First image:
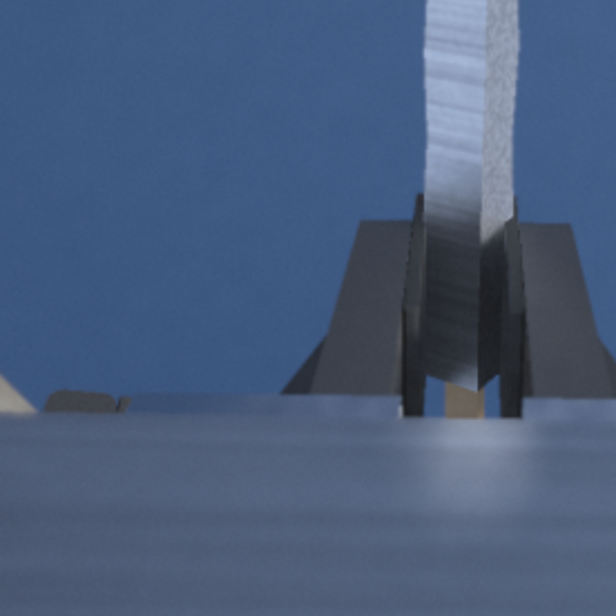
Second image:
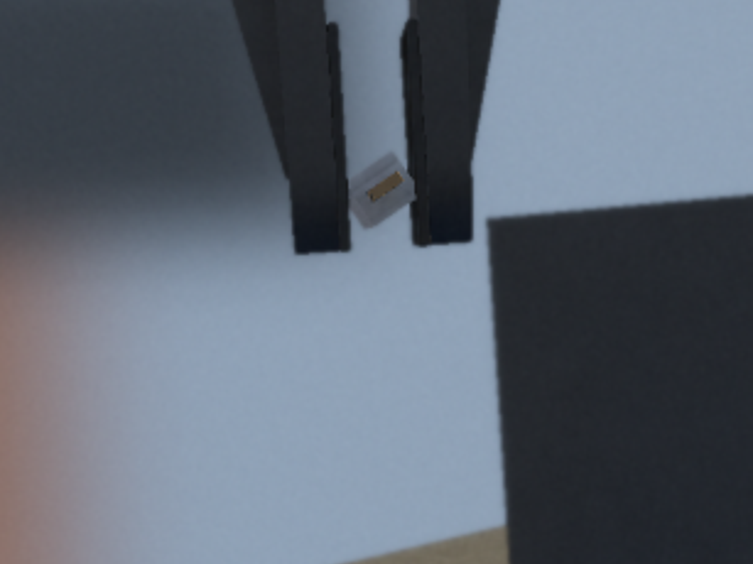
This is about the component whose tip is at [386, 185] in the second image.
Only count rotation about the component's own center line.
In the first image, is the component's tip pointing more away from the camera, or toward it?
Away

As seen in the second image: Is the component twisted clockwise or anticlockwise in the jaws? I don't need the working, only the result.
Anticlockwise

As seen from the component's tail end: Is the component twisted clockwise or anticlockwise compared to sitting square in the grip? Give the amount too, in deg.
31 degrees clockwise

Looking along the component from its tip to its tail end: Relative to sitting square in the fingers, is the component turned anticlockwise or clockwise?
Anticlockwise
